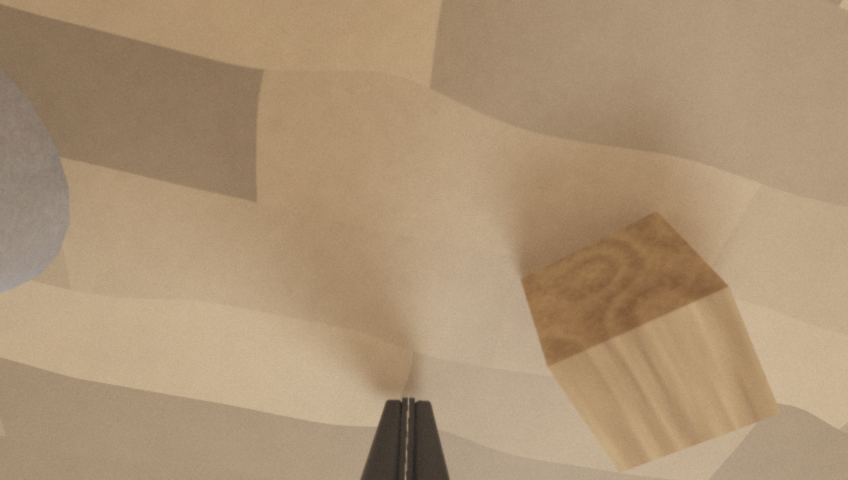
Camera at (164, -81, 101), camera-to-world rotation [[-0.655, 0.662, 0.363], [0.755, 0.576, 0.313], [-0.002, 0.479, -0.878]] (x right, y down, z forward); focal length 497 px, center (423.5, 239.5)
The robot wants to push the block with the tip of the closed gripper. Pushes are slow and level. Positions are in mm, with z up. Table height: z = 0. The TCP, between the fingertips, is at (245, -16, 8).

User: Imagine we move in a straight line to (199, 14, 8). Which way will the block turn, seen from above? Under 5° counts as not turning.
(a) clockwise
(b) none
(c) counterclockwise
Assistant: c

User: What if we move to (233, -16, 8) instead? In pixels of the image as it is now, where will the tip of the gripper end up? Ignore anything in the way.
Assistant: (439, 393)

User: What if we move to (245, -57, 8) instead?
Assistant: (275, 338)
